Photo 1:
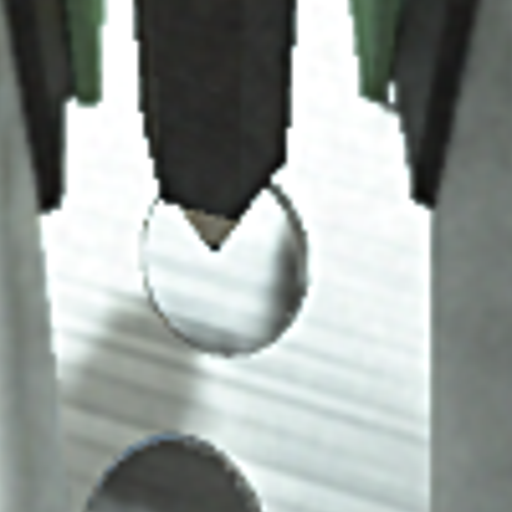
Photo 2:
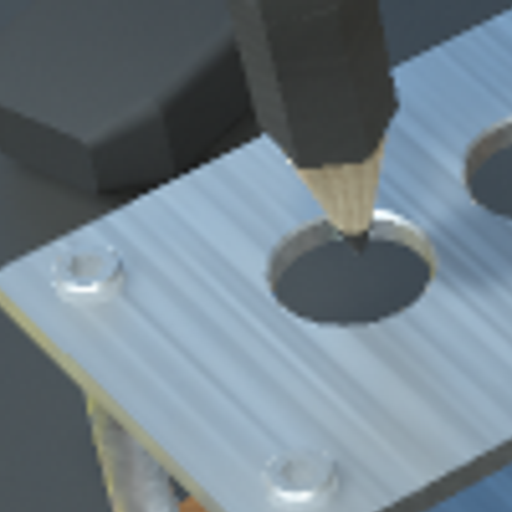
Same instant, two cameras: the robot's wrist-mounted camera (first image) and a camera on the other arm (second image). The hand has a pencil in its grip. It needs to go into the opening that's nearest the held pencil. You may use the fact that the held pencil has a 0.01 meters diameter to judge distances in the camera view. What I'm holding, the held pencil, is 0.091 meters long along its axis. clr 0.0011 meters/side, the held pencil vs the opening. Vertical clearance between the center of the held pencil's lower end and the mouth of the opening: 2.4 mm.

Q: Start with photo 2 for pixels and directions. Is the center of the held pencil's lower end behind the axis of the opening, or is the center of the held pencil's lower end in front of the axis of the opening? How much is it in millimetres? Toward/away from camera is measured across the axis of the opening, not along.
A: 1 mm in front
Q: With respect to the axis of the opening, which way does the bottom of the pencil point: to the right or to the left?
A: right
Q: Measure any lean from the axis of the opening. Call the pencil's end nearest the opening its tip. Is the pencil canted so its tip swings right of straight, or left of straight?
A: Right
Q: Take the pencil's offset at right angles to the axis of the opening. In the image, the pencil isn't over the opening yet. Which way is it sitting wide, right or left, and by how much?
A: Right, 1 mm
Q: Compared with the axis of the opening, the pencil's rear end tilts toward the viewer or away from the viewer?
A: toward
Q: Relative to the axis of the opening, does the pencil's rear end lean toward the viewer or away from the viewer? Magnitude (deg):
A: 12.9 deg toward
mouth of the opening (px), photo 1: (225, 253)
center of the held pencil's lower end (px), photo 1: (214, 245)
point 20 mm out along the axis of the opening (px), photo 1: (275, 178)
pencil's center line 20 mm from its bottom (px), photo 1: (213, 107)
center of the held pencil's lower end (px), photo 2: (359, 248)
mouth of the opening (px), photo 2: (351, 267)
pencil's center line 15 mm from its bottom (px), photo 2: (329, 116)
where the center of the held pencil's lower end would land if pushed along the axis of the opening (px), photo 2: (363, 273)
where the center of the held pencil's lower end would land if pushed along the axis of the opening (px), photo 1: (209, 252)
